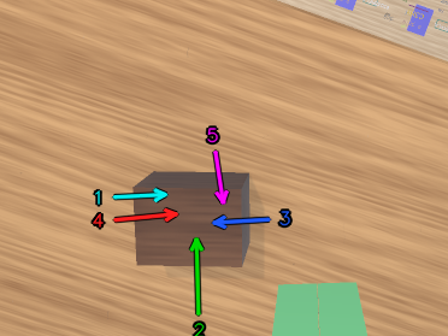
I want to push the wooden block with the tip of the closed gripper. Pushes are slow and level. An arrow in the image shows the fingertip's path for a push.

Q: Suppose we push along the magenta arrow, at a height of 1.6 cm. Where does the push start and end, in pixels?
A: From [215, 152] to [223, 202]

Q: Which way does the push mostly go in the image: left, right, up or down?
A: down

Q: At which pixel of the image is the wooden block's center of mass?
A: [195, 216]

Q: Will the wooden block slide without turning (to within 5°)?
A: No.
